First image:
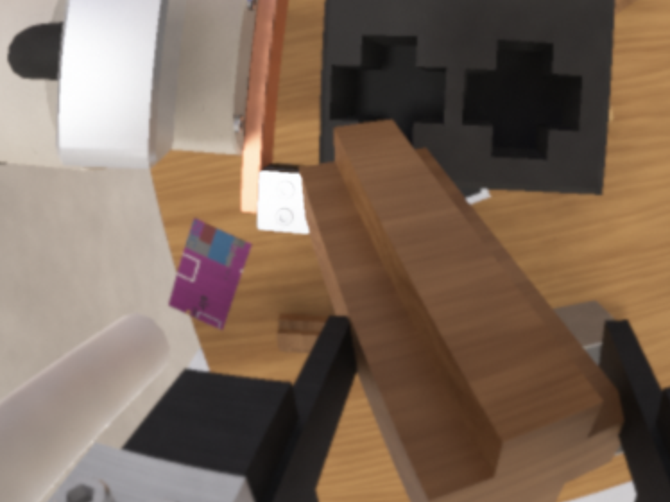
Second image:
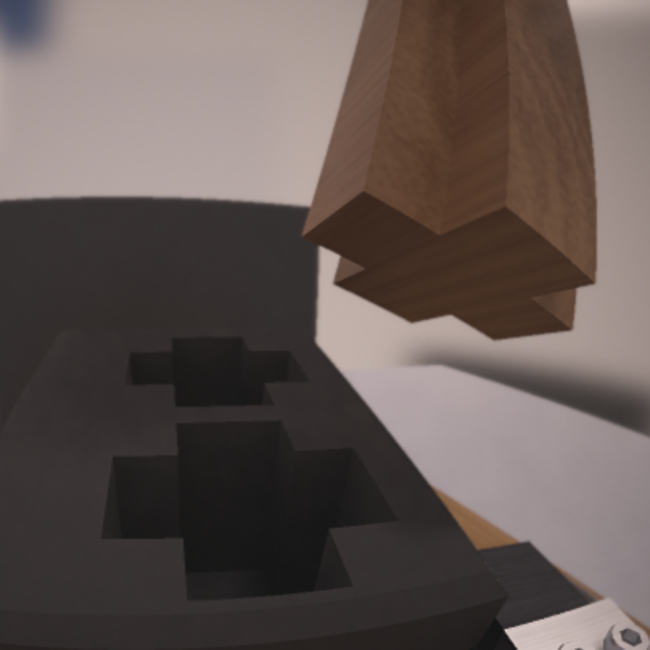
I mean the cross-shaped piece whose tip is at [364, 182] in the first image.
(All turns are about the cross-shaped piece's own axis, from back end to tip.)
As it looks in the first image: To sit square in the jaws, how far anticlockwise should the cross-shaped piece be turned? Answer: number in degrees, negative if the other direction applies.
5
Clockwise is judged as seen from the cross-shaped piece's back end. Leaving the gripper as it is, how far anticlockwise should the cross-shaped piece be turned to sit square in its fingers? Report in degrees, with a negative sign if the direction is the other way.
5
